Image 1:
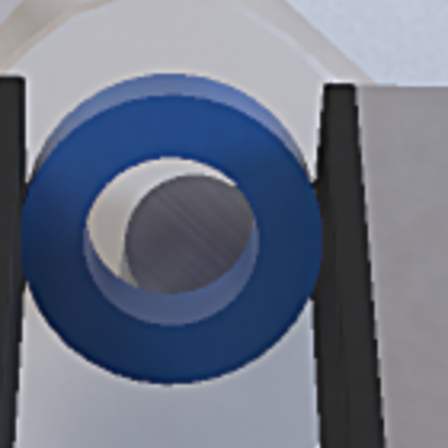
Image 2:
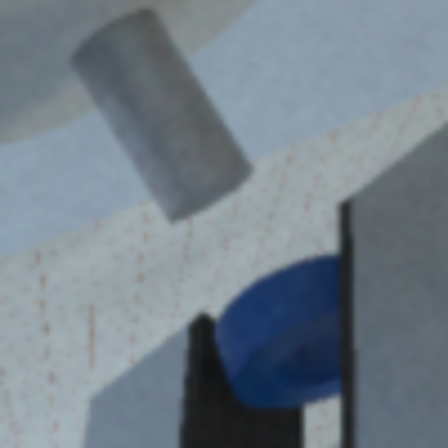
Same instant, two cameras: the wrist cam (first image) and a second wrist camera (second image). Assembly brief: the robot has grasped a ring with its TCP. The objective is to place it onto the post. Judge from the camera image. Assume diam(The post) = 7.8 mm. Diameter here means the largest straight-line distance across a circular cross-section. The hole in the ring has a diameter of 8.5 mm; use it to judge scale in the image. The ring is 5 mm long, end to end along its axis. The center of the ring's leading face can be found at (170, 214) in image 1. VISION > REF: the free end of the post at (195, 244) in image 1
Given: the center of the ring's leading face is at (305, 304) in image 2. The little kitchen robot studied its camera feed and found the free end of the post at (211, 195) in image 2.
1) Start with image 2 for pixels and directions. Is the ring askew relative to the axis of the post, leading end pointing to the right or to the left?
Right

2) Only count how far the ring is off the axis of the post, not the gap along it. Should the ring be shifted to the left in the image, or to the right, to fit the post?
It should be shifted to the left.

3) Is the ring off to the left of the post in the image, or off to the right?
It's off to the right.
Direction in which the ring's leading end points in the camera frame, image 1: [-0.01, -0.29, 0.96]
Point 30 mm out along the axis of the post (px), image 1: (230, 163)

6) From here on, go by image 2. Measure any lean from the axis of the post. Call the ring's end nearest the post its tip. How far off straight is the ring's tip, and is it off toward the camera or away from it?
21°, away from the camera
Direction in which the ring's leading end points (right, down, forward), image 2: [-0.32, -0.85, 0.41]
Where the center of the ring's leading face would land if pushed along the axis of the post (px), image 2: (228, 182)
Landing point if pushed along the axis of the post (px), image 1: (162, 240)

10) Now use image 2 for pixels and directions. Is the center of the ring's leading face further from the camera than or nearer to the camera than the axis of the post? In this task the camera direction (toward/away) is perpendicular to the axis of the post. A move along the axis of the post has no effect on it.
Nearer

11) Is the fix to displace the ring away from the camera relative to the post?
Yes
